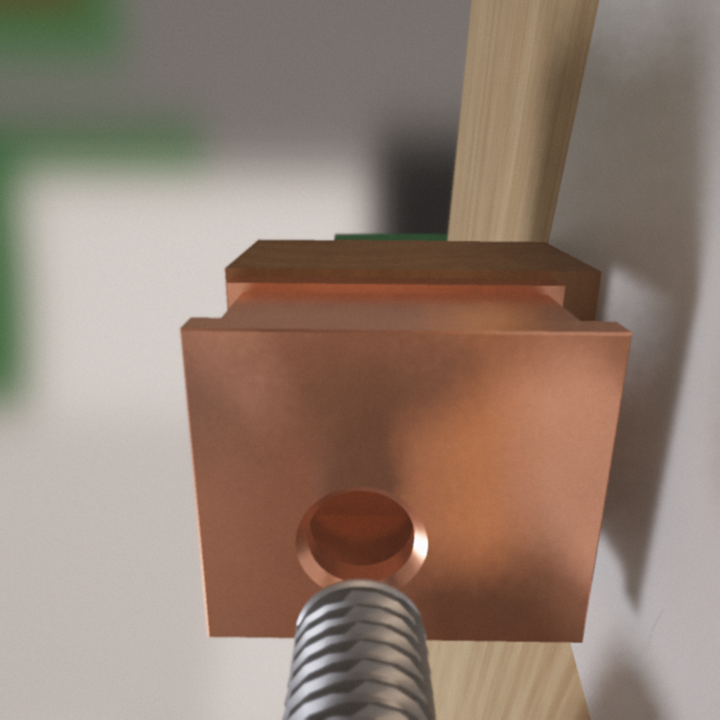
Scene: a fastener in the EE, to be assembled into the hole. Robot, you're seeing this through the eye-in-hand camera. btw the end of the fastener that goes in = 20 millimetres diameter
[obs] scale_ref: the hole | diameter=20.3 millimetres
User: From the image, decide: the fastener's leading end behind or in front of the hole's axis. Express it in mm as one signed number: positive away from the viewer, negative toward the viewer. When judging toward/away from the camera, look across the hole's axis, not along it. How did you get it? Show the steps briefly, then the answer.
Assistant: Tip at [360, 628], hole at [361, 544]
Gap along the axis ≈ 21.2 mm
Pushed straight in, it lands at [361, 544]
Its miss has a component of 0.0 px toward the viewer
Scale that way ≈ 4.58 px/mm
Offset = 0.0 / 4.58 = 0.0 mm
=> 0.0
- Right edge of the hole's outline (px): [416, 545]
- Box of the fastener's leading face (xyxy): [301, 579, 419, 674]
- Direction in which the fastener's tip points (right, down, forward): [0.01, -0.33, 0.94]
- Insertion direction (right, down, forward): [0.01, -0.33, 0.94]
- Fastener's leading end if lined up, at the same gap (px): [360, 628]
